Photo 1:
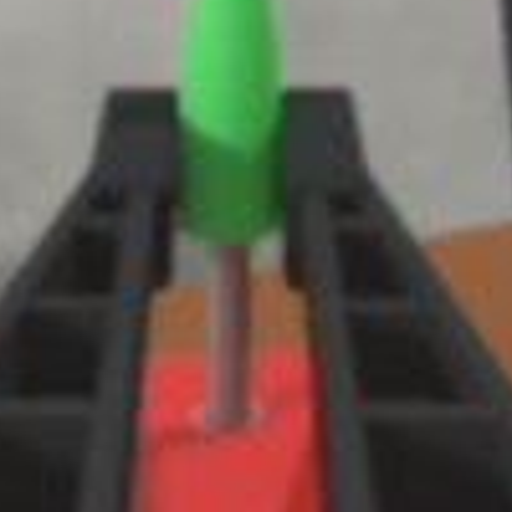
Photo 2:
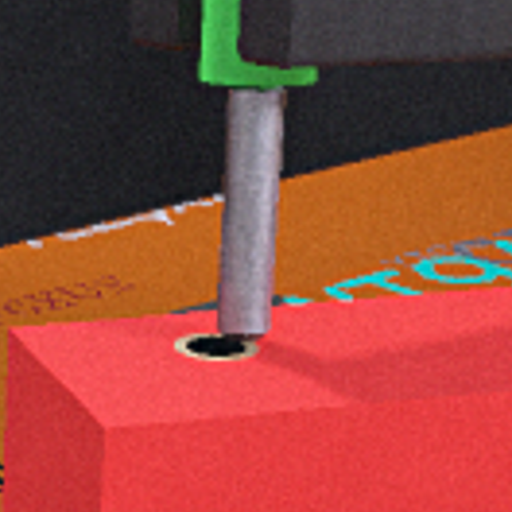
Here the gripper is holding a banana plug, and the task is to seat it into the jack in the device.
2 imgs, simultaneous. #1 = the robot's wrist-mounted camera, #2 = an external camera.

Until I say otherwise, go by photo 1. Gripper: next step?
Swing the banana plug's top 7.5° left and 4.2° to the far side, pivoting on its bottom. Move the banana plug 2.2 mm to the far side. Then push it straight in.
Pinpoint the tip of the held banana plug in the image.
(227, 421)
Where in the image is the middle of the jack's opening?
(227, 414)
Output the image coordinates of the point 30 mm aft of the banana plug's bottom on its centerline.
(229, 87)
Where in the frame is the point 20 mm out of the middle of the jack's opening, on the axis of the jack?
(197, 194)
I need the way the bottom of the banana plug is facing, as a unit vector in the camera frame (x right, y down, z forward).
[0.00, 0.97, 0.26]
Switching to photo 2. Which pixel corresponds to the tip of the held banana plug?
(242, 338)
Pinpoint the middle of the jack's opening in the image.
(216, 347)
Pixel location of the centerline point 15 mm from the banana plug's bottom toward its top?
(254, 124)
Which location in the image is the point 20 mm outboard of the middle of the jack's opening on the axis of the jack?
(236, 66)
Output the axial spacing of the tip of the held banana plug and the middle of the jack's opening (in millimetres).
0.4 mm
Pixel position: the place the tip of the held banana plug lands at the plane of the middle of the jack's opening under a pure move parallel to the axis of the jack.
(242, 342)
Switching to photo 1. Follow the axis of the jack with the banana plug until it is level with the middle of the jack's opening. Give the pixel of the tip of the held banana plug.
(227, 425)
